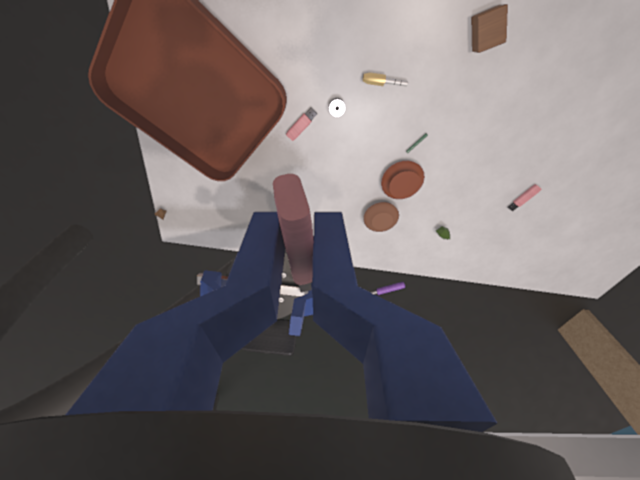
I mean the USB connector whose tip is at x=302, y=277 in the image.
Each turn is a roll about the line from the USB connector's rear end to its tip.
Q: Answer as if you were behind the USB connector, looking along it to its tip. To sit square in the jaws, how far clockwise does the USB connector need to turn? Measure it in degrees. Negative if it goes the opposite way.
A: 16
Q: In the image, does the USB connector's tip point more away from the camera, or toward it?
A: away
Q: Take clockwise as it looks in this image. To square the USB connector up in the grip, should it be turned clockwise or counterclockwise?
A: clockwise
